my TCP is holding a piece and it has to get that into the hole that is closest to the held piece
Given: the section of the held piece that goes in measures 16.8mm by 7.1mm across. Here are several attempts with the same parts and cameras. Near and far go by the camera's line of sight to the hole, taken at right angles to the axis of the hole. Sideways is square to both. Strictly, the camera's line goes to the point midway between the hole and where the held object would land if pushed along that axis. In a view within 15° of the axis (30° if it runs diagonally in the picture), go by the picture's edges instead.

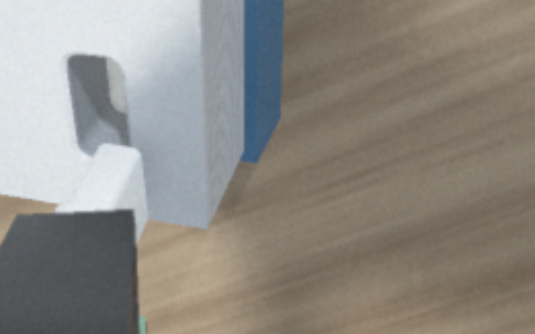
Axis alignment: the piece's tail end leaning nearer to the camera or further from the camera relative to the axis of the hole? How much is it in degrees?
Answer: further, 7 degrees
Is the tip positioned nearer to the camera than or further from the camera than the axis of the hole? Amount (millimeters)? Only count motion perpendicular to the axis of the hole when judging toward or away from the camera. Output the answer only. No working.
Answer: further, 7.6 mm
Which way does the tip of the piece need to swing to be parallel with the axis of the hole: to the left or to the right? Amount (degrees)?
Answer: right, 4 degrees
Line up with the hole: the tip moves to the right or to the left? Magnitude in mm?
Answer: left, 10.2 mm
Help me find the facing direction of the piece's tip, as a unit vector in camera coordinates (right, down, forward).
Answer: [0.28, -0.73, 0.62]

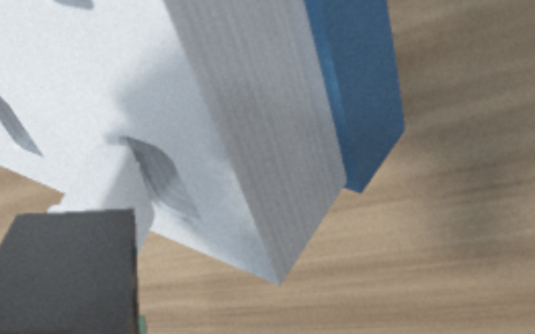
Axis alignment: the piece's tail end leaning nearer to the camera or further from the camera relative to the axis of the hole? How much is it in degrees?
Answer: nearer, 20 degrees
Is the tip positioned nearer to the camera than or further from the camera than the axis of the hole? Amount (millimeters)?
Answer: further, 3.6 mm
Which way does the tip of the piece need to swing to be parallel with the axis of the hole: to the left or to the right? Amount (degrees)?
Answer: right, 9 degrees
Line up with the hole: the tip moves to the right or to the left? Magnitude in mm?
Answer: right, 4.7 mm
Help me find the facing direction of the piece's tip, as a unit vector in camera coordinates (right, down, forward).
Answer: [0.28, -0.73, 0.62]

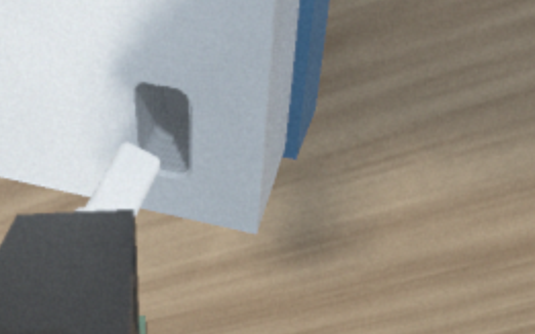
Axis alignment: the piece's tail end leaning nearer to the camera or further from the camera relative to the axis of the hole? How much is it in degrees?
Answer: further, 3 degrees
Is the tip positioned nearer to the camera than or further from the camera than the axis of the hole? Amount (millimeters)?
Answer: further, 2.3 mm
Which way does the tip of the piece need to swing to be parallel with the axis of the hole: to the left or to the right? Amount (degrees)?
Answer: left, 1 degree
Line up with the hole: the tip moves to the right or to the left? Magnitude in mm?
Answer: right, 1.4 mm
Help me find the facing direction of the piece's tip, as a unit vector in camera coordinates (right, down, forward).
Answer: [0.31, -0.75, 0.58]

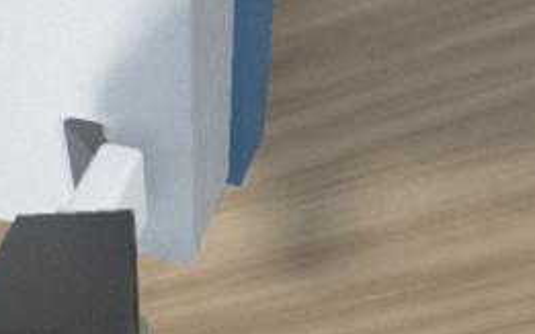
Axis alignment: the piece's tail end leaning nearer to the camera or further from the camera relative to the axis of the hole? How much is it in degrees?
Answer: 0 degrees
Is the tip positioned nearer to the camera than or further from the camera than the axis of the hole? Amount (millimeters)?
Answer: nearer, 3.5 mm
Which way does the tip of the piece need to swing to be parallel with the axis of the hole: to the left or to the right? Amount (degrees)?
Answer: 0 degrees
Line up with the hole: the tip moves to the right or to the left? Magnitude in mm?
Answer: left, 6.1 mm
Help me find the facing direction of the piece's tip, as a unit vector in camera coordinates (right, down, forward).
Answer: [0.28, -0.73, 0.62]

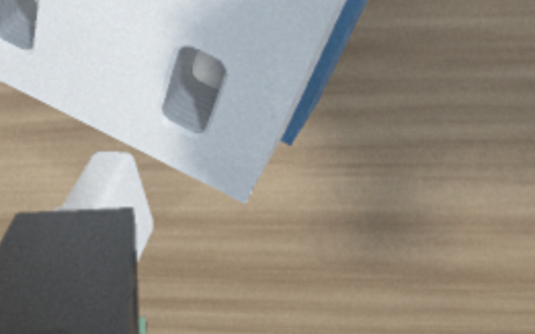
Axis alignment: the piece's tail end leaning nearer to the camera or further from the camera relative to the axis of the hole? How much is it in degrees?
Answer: nearer, 5 degrees
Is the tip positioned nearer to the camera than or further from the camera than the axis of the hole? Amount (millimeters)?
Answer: further, 2.7 mm
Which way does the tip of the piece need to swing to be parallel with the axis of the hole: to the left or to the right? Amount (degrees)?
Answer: right, 5 degrees
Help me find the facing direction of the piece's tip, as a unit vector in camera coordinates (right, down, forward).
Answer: [0.27, -0.69, 0.67]

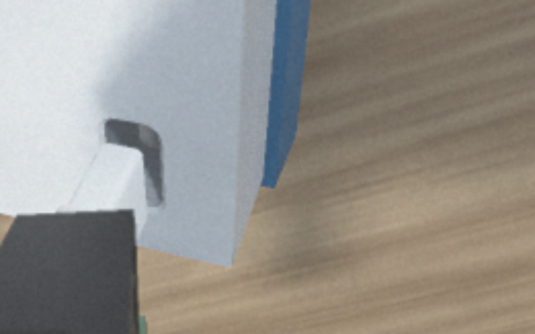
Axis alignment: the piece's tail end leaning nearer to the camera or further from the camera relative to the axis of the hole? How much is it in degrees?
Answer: 0 degrees
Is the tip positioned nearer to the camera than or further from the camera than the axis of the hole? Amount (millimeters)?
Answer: 0.0 mm
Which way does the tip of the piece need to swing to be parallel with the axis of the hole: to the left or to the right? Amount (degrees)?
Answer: 0 degrees
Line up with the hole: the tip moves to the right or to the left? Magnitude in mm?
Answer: 0.0 mm
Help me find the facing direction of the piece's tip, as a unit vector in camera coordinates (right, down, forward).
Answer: [0.28, -0.73, 0.62]

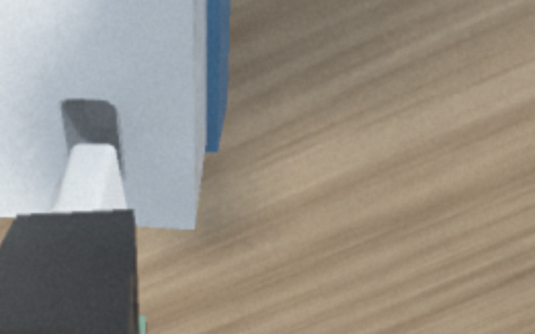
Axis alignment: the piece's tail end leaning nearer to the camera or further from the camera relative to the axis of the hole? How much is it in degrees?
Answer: 0 degrees
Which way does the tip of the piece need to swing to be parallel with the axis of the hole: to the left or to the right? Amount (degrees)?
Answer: 0 degrees
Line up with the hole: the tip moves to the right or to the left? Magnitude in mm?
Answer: left, 3.0 mm
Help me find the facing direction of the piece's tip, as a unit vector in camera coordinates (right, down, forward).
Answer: [0.09, -0.76, 0.64]

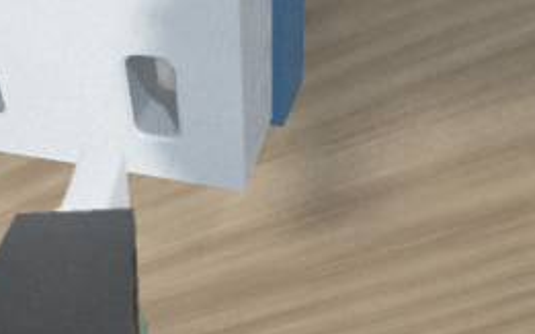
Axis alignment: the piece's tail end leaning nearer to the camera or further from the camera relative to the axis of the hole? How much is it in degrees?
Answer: nearer, 5 degrees
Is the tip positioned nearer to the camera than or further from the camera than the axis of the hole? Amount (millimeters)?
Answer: nearer, 2.0 mm
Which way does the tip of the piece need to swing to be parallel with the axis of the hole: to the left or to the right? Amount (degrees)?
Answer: right, 7 degrees
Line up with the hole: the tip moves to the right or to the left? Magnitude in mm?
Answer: left, 0.2 mm
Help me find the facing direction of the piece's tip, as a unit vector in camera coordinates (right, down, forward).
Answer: [0.14, -0.74, 0.66]
